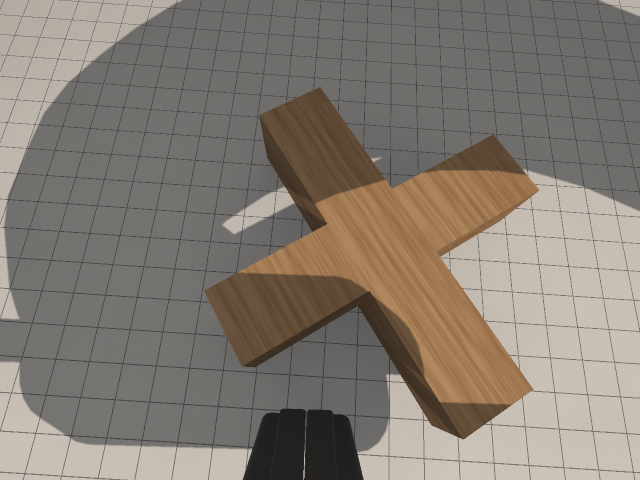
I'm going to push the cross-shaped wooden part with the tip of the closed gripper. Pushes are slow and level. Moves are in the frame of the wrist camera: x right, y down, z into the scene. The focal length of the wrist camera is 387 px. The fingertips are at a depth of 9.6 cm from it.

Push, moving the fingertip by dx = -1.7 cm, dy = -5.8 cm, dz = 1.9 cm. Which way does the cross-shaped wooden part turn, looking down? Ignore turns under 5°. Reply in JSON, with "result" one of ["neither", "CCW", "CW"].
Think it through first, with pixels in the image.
The push goes from (305, 441) to (250, 213).
In the image, it goes mostly up.
The center of mass is at (374, 250).
The push's line passes left of the center of mass.
Pushing up, left of the center of mass, turns it clockwise.
Answer: {"result": "CW"}

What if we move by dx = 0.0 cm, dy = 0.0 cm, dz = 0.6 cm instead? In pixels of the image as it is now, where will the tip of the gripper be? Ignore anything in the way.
(306, 429)

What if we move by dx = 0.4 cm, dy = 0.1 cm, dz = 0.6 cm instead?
(320, 435)
